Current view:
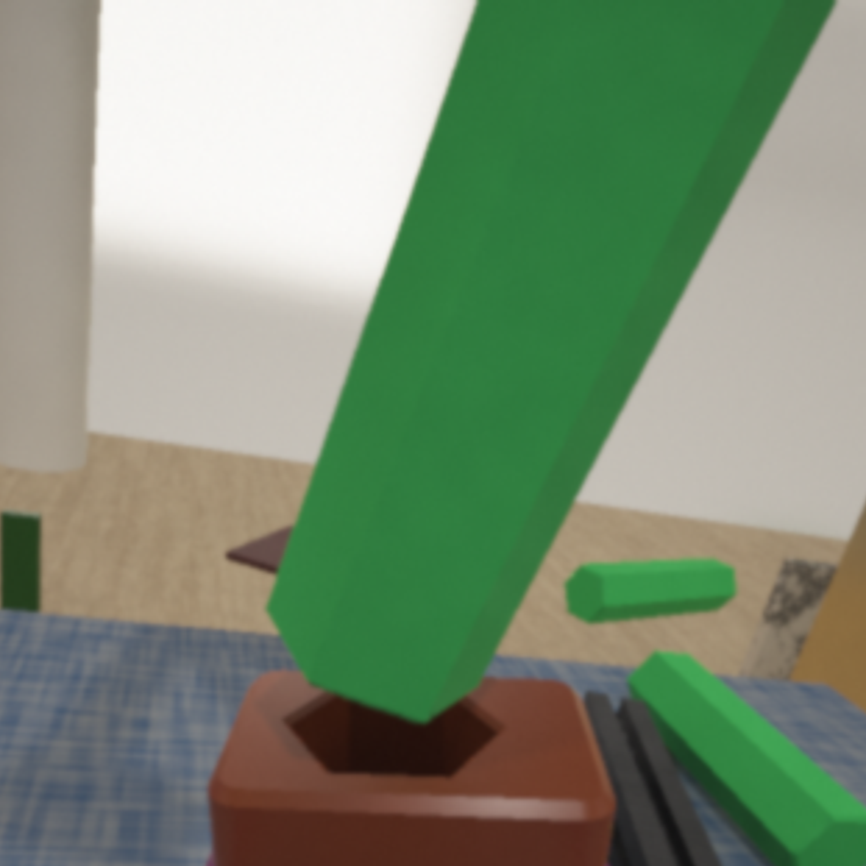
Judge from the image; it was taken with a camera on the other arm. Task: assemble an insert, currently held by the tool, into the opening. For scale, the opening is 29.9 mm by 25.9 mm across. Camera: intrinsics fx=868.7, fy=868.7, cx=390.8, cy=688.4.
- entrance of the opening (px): (393, 723)
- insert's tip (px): (370, 655)
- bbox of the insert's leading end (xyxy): [277, 601, 459, 718]
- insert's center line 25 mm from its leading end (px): (445, 483)
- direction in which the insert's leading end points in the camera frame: [-0.36, 0.78, 0.51]
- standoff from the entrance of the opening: 12.7 mm
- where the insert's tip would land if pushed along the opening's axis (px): (369, 740)
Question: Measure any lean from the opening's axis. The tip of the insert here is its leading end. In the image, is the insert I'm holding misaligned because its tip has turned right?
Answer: No
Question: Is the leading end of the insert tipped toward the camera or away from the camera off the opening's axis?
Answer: away
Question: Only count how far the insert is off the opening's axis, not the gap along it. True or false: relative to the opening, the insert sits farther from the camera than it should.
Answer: False
